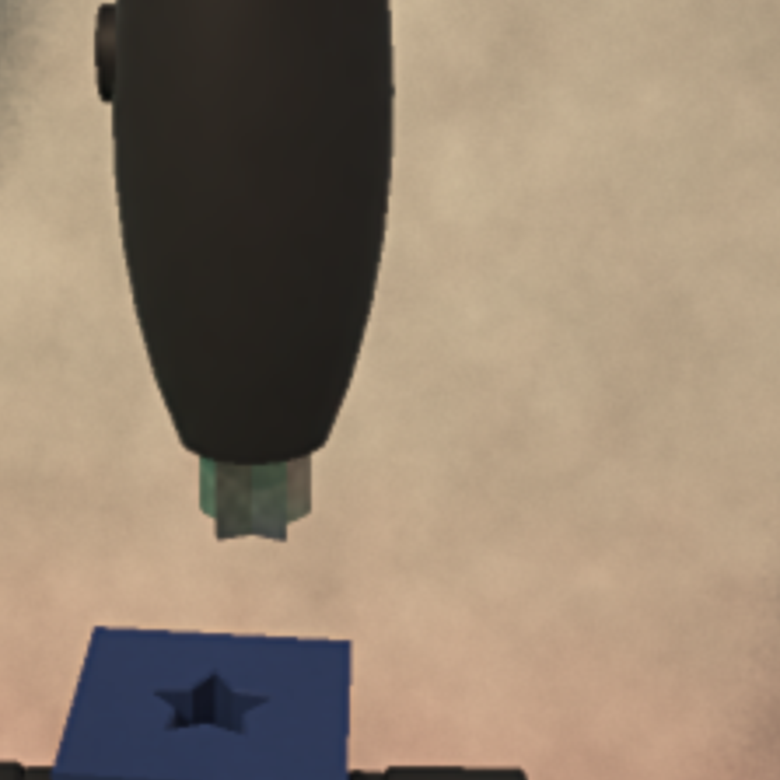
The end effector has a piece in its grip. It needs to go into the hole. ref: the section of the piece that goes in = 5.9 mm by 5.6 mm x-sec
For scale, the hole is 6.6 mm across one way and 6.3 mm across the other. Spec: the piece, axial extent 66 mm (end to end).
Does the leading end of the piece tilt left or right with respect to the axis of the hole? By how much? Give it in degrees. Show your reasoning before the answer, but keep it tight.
Leading end at [254, 521]
20 mm back along its center line: [252, 142]
If it were straight, that would be at [264, 143]
The difference has a component of 12.2 px left
At about 21.11 px/mm, that's 12.2 / 21.11 = 0.6 mm
Its rear end leans asin(0.6 / 20) = 2° that way, so its leading end points right
Final answer: 2 deg right

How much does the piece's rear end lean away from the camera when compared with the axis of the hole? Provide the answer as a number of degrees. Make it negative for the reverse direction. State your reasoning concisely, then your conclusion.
Leading end at [254, 521]
20 mm back along its center line: [252, 142]
If it were straight, that would be at [264, 143]
The difference has a component of 0.6 px farther from the camera
At about 5.33 px/mm, that's 0.6 / 5.33 = 0.1 mm
Its rear end leans asin(0.1 / 20) = 0° that way
Final answer: 0

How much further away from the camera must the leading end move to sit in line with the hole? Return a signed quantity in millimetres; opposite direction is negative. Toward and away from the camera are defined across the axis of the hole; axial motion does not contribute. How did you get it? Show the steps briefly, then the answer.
Leading end at [254, 521], hole at [210, 702]
Gap along the axis ≈ 9.8 mm
Pushed straight in, it lands at [250, 681]
Its miss has a component of 22.2 px farther from the camera
Scale that way ≈ 9.53 px/mm
Offset = 22.2 / 9.53 = 2.3 mm
Final answer: -2.3

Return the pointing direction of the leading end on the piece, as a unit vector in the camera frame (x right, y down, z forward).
[0.05, 0.89, 0.46]
